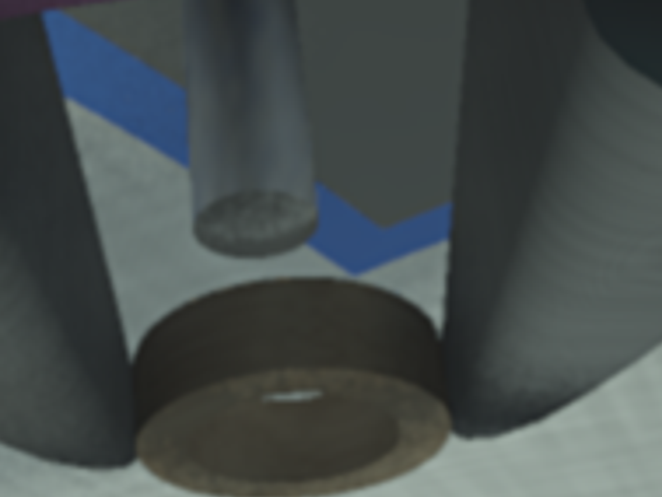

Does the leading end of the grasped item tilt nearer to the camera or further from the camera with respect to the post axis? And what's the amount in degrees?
0 degrees
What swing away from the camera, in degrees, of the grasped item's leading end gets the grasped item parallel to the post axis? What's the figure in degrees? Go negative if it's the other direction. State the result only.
0
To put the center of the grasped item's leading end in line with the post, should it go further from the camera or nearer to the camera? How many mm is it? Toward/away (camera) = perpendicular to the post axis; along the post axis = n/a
nearer, 2.4 mm
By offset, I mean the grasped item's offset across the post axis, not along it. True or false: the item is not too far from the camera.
False
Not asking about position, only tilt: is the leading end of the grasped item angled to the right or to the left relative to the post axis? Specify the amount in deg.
0 degrees
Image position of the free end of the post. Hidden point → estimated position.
(255, 226)
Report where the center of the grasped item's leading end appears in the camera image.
(287, 353)
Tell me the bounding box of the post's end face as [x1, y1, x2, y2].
[192, 190, 318, 259]
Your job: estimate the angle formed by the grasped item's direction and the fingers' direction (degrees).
91 degrees
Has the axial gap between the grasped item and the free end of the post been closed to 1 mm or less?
no
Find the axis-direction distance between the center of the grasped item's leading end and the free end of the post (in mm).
10.8 mm
